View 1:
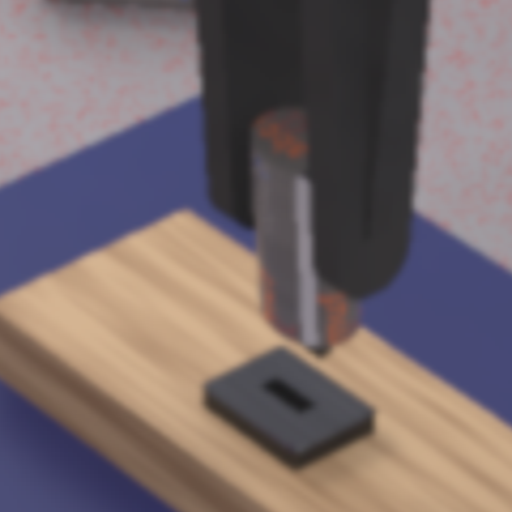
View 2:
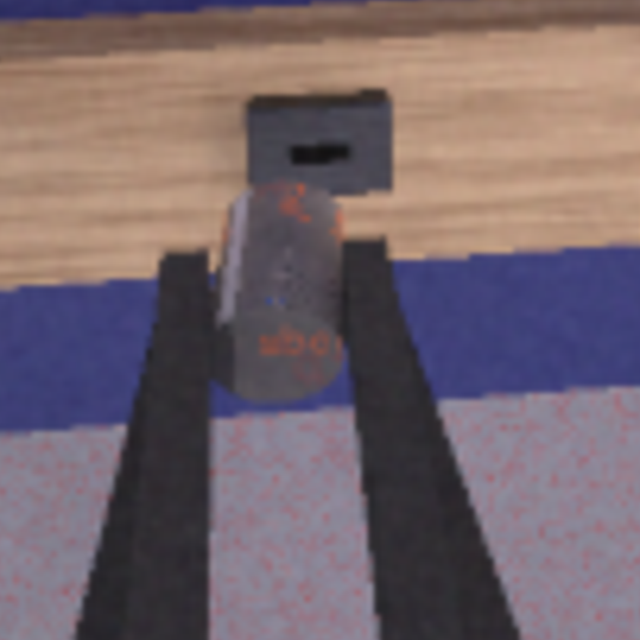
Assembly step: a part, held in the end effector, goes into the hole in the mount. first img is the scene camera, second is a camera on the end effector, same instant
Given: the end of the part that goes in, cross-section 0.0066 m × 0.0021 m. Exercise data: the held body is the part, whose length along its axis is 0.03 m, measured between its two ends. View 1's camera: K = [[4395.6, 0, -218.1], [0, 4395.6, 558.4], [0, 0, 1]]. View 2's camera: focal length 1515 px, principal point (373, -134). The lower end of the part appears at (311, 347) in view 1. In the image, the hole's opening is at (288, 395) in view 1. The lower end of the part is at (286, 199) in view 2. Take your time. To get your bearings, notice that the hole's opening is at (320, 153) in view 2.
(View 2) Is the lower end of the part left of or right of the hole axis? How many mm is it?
4.3 mm left
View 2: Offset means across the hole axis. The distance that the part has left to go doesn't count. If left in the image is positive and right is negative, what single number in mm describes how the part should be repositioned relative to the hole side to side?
-4.3 mm
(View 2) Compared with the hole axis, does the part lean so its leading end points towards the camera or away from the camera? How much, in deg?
6.7 deg away
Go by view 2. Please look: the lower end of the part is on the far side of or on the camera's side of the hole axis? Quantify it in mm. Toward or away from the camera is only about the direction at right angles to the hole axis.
0.6 mm to the camera's side
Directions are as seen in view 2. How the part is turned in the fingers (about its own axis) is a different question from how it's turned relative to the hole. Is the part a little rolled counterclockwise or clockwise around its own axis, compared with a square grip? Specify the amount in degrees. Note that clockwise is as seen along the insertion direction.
0.2 deg clockwise
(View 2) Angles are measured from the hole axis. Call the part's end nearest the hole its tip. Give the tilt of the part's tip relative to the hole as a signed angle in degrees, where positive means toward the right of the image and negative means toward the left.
+3.8°
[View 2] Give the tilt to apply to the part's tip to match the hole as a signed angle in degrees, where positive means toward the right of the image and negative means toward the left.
-3.8°
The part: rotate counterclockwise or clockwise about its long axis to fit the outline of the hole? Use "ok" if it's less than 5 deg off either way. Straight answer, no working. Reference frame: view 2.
ok
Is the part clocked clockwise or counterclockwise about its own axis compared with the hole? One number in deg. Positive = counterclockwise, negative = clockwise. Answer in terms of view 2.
0.0
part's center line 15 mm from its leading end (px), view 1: (307, 247)
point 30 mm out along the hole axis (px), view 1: (290, 175)
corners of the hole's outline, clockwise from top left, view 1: (259, 385), (277, 376), (318, 405), (300, 414)
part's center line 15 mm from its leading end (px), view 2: (280, 270)
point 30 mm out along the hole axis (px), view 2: (338, 321)
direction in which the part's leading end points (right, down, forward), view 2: [-0.02, -0.26, 0.96]
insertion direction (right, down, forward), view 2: [-0.09, -0.37, 0.93]
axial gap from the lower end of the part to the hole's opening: 9.3 mm
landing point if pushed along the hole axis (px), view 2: (283, 153)
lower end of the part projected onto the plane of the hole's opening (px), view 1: (310, 414)
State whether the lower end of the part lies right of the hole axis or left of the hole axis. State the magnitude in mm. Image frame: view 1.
2.5 mm right
